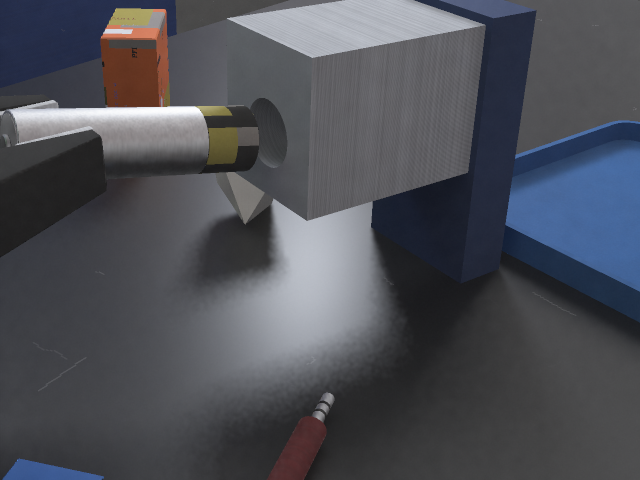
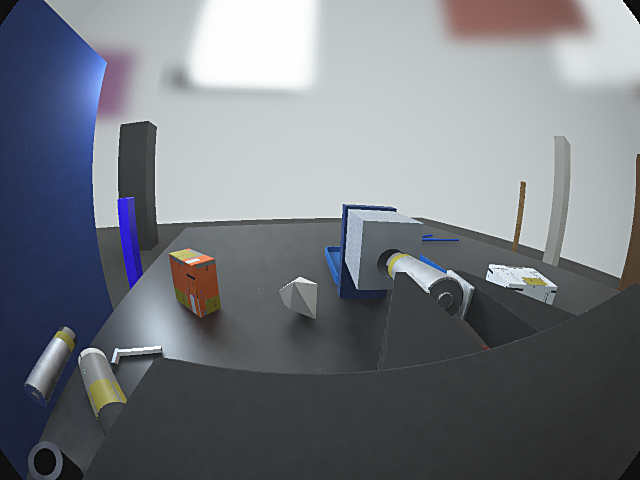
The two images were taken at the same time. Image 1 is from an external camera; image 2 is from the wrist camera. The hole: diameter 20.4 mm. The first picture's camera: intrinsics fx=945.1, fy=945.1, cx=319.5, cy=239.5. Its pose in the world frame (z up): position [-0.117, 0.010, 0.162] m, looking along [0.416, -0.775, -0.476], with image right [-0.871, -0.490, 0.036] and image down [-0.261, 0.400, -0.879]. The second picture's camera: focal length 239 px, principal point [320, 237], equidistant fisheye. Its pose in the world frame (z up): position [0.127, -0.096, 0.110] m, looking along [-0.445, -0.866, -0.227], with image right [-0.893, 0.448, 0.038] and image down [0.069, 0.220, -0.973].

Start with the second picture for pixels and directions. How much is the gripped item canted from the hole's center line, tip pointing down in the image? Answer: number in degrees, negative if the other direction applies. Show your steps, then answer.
Tip at [399, 266]
50 mm back along its center line: [429, 288]
If it were straight, that would be at [435, 303]
The difference has a component of 14.9 px up in the image
At about 2.02 px/mm, that's 14.9 / 2.02 = 7.4 mm
Its back end leans asin(7.4 / 50) = 9° that way, so its tip points down in the image
=> 9
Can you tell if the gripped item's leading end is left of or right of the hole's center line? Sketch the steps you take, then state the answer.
Tip at [399, 266], hole at [391, 263]
Gap along the axis ≈ 9.1 mm
Pushed straight in, it lands at [394, 261]
Its miss has a component of 3.2 px right
Scale that way ≈ 1.39 px/mm
Offset = 3.2 / 1.39 = 2.3 mm
=> Right
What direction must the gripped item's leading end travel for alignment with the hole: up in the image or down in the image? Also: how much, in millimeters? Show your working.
Tip at [399, 266], hole at [391, 263]
Gap along the axis ≈ 9.1 mm
Pushed straight in, it lands at [394, 261]
Its miss has a component of 1.4 px up in the image
Scale that way ≈ 1.41 px/mm
Offset = 1.4 / 1.41 = 1.0 mm
=> Down, 1.0 mm
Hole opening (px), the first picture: [267, 133]
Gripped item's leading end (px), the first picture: [244, 138]
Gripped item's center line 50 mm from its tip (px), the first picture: [69, 145]
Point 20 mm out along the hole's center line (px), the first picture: [206, 147]
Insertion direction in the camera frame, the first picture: [0.81, -0.26, 0.53]
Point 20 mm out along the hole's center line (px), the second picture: [401, 274]
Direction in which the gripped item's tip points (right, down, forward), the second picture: [0.04, -0.08, 1.00]
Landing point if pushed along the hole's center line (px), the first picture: [271, 132]
